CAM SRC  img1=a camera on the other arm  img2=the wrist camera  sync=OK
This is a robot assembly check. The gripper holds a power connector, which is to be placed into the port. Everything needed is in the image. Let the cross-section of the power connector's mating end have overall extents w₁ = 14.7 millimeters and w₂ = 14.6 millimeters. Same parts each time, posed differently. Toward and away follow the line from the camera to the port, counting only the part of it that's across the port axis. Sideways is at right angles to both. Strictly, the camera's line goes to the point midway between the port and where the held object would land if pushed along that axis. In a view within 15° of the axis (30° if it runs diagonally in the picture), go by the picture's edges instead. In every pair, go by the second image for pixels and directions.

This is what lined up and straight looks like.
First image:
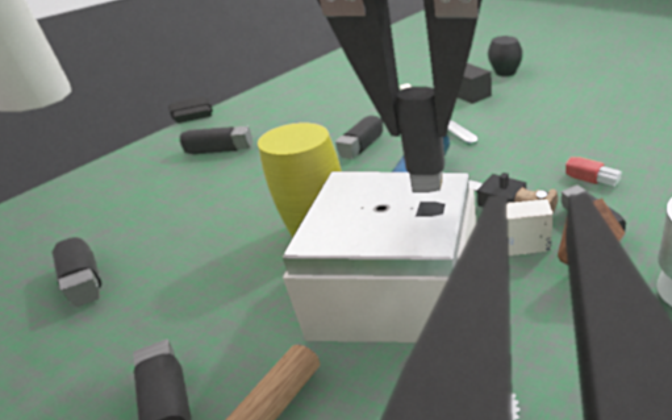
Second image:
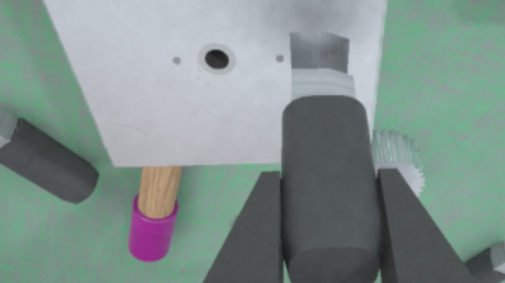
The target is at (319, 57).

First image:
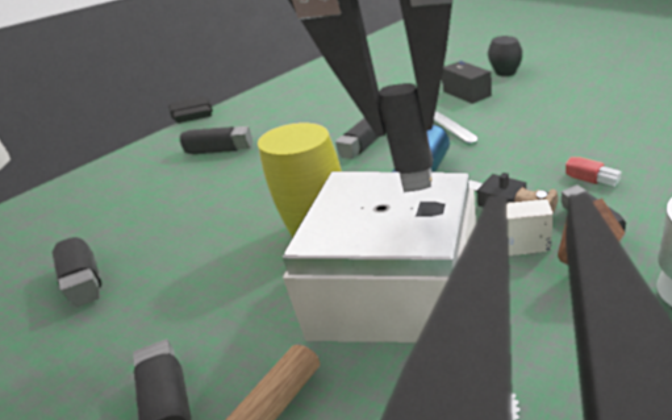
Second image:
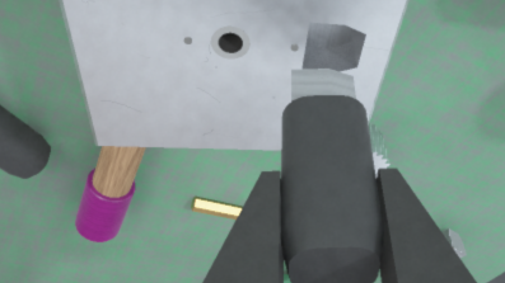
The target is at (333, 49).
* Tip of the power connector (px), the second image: (322, 93)
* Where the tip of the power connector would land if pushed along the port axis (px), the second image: (315, 51)

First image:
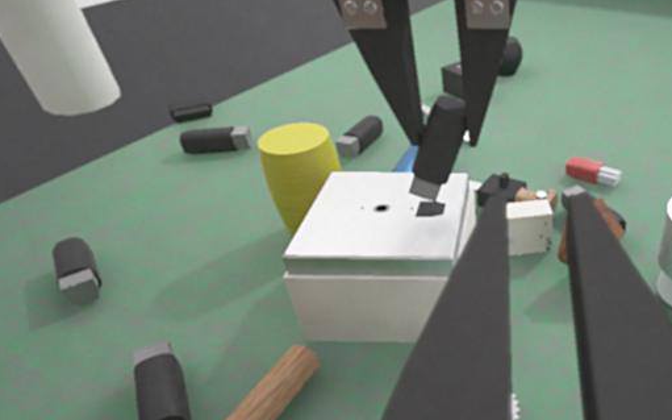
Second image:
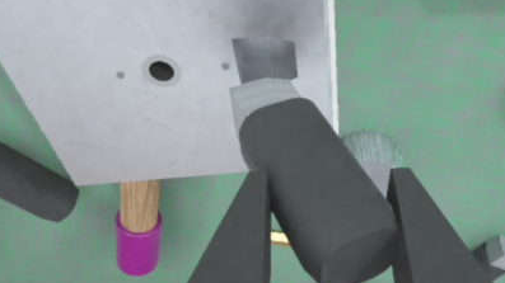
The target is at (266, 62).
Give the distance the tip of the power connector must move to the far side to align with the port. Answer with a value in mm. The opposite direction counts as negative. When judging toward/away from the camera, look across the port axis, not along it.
-2.8
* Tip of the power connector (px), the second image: (261, 104)
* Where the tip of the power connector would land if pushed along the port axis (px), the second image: (261, 71)

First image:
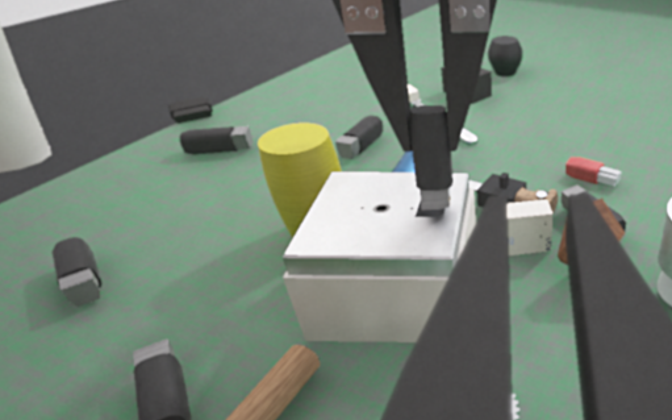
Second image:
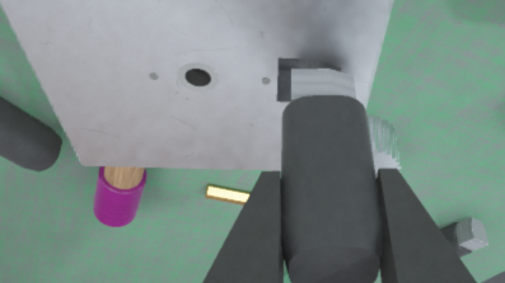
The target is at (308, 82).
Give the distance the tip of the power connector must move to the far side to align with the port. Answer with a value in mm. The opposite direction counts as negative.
-0.4
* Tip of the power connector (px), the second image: (322, 93)
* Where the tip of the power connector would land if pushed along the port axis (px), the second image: (321, 82)

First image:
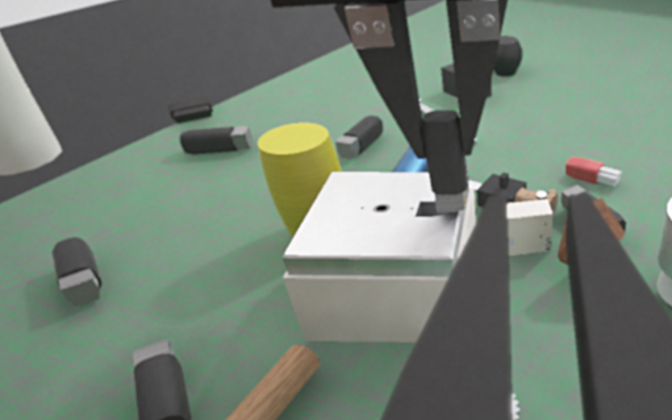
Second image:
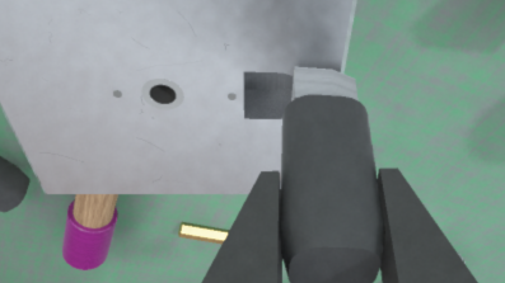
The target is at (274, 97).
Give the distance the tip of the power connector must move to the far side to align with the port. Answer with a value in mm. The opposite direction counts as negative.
0.8
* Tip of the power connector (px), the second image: (322, 93)
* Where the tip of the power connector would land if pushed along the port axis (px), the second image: (321, 90)

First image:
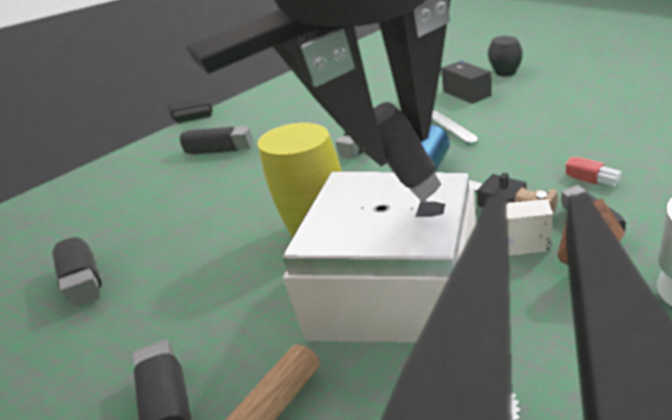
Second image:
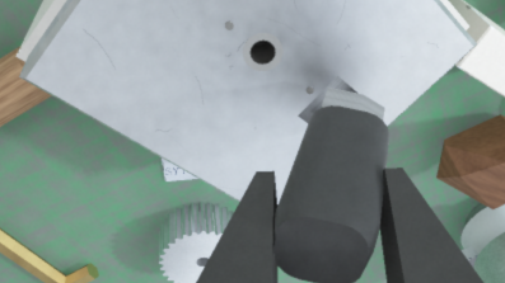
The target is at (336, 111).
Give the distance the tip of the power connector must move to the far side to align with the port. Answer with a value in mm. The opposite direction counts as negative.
2.9
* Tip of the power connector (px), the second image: (352, 119)
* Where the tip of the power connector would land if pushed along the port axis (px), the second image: (342, 98)
